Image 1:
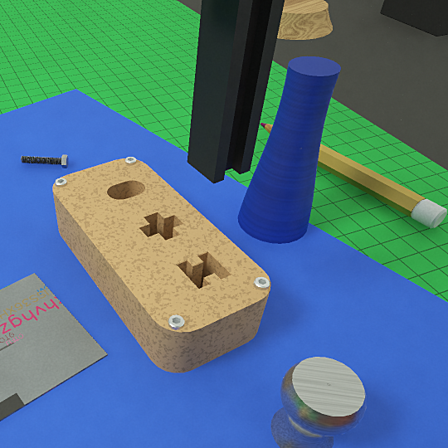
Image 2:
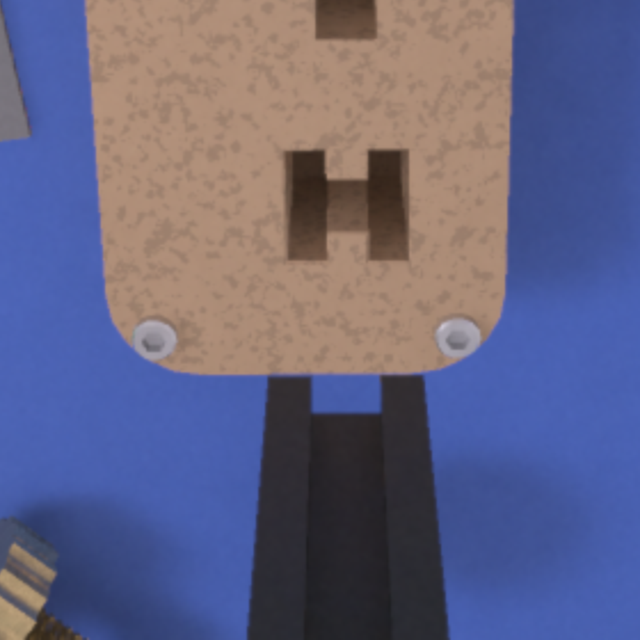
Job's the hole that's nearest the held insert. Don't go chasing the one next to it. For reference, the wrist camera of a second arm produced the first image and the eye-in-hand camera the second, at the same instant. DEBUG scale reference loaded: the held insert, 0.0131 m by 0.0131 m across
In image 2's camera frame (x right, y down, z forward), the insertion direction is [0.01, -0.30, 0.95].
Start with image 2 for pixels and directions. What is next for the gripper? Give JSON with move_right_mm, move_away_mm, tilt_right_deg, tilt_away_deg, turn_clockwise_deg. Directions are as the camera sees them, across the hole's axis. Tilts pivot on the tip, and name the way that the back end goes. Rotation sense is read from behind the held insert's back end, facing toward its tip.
{"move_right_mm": 0.4, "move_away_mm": 0.0, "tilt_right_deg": 0, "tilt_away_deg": 0, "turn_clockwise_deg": 0}
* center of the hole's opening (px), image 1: (203, 269)
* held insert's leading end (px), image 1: (217, 168)
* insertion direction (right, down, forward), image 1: [0.02, 0.68, 0.73]
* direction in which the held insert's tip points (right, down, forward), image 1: [0.02, 0.68, 0.73]
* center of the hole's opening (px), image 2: (347, 207)
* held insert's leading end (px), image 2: (346, 435)
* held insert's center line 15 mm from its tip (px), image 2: (347, 561)
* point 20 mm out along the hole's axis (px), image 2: (349, 302)
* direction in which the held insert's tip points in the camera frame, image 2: [0.01, -0.30, 0.95]
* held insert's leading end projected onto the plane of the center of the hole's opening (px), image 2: (343, 207)
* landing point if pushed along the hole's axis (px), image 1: (202, 269)
